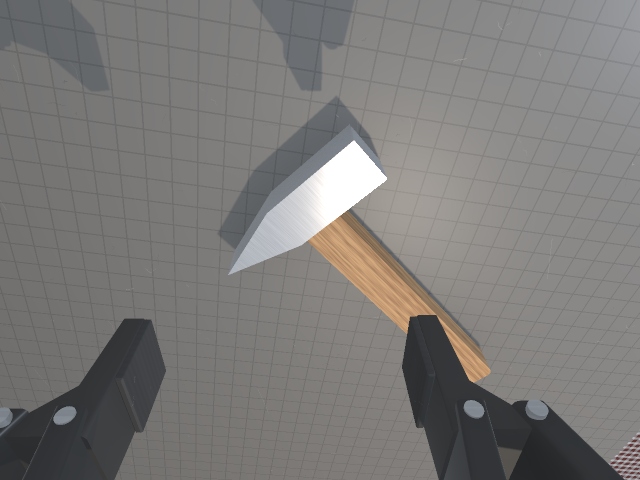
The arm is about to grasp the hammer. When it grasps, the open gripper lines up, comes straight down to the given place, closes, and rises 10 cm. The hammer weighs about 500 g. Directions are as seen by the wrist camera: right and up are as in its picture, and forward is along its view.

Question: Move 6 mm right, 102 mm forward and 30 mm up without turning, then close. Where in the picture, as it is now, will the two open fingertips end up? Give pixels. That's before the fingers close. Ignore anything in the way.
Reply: (239, 247) and (378, 245)

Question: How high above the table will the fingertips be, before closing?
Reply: 17 mm

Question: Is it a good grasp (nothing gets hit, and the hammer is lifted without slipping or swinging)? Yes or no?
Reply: No

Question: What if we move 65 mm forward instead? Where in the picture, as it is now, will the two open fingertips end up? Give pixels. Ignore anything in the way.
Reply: (212, 310) and (377, 308)

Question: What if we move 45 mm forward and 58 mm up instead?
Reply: (200, 185) and (383, 183)
